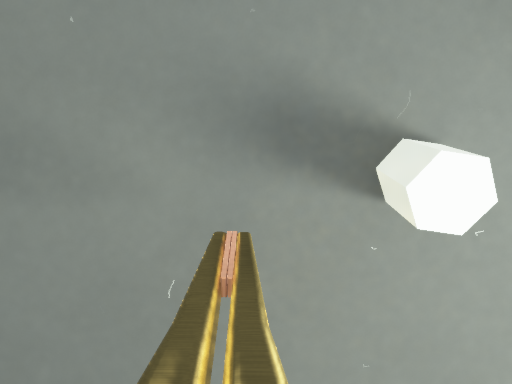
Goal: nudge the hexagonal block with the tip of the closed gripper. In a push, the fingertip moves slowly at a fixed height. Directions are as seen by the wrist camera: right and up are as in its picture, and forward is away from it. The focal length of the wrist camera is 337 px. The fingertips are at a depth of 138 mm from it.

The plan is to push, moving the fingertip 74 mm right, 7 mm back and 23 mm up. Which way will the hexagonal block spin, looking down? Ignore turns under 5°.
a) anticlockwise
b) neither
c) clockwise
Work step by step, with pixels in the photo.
The push goes from (232, 239) to (421, 182).
In the photo, it goes mostly right.
The center of mass is at (430, 182). Projected to the push's height, it's at (443, 190).
The push's line passes above the center of mass.
Pushing right, above the center of mass, turns it clockwise.
Answer: c

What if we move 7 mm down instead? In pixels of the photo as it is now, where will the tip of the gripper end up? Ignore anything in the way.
(232, 255)
